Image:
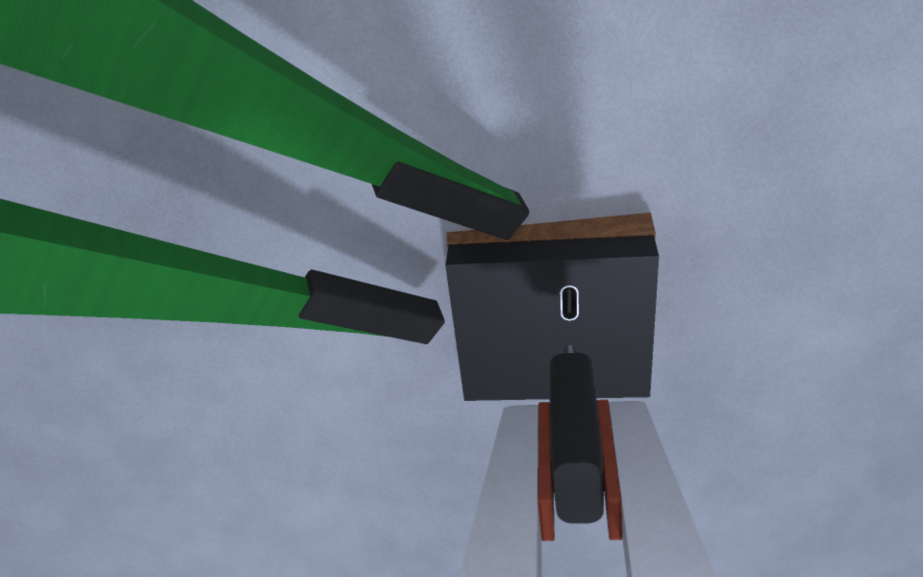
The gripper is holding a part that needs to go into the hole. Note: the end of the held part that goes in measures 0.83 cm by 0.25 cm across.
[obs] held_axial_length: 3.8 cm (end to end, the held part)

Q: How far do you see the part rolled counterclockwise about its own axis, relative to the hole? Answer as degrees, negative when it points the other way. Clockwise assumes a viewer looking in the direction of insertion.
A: 2
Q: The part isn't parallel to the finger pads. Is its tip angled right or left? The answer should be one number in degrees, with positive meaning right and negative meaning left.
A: 0
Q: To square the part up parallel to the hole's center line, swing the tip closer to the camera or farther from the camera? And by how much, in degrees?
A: 8 degrees closer
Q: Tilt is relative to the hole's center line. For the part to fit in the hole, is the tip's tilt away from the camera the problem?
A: Yes
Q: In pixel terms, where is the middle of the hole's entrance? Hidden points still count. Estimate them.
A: (569, 303)
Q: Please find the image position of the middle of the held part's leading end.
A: (570, 361)
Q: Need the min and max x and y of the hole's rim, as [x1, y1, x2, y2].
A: [562, 287, 576, 318]
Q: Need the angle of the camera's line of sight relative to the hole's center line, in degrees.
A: 37
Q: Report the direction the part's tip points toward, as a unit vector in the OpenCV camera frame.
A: [0.09, -0.47, 0.88]
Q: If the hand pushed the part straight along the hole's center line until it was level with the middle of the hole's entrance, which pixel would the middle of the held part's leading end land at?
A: (567, 305)
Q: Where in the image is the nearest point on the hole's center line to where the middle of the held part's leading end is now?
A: (573, 359)
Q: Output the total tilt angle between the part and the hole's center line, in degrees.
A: 8
